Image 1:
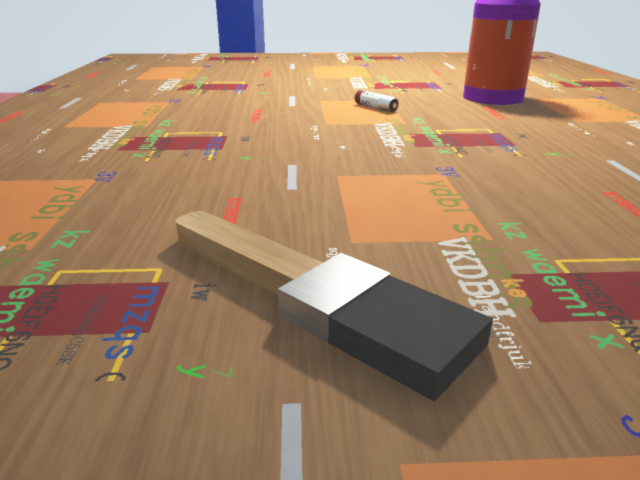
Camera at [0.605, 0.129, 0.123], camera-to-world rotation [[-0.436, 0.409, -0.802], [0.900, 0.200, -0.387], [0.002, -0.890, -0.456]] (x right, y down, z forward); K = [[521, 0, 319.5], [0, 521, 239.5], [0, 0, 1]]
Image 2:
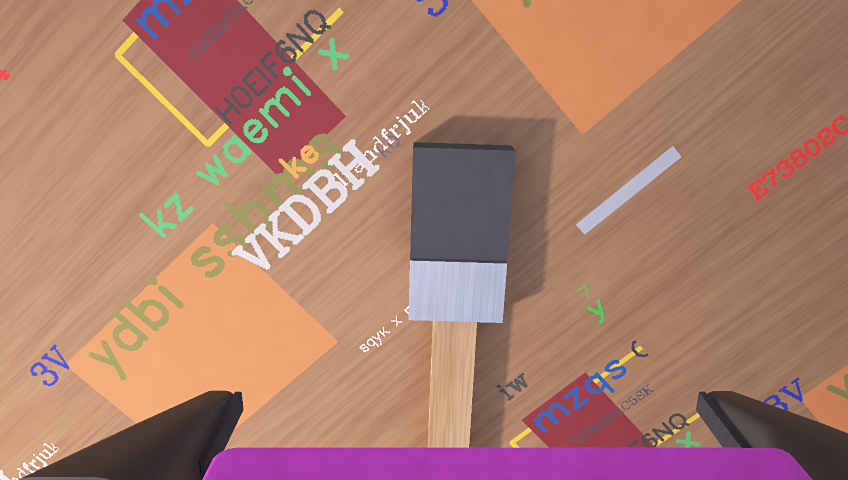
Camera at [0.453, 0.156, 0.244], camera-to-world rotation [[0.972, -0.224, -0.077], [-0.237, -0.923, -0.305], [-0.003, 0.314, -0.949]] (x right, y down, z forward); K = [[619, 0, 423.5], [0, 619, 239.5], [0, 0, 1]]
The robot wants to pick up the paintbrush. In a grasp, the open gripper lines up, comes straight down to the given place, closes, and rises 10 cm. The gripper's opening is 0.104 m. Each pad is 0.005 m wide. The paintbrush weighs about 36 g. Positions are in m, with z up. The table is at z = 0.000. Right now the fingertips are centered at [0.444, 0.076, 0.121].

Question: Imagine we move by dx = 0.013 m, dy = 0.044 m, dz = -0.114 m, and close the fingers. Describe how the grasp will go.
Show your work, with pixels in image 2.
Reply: Open fingertips: [322, 128] and [596, 128]
Their height above the table: 0.007 m
Way in: clear.
Between the pads: nothing. They close 0.004 m to the side of it.
Answer: The fingers miss it, and close on air.
